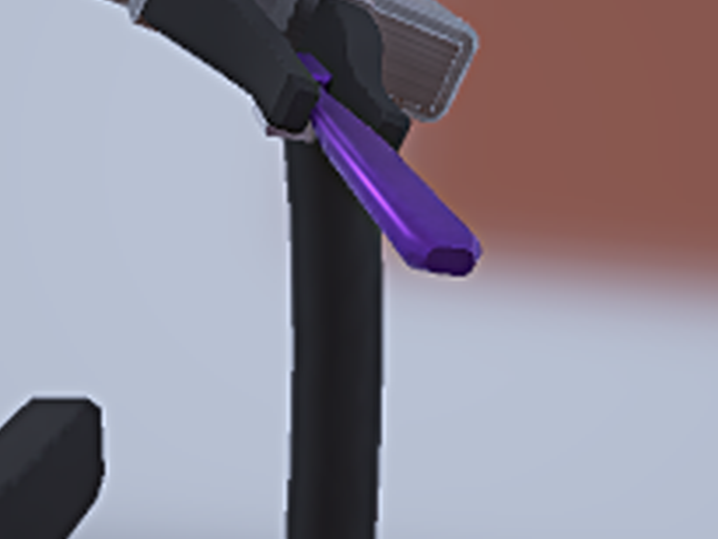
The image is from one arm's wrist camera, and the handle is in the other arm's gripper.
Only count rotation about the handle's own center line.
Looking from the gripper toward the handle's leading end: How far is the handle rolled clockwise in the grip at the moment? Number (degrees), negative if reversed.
13

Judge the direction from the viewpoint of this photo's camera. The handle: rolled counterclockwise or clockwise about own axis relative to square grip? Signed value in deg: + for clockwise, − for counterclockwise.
-13

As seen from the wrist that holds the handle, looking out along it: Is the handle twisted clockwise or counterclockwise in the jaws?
clockwise
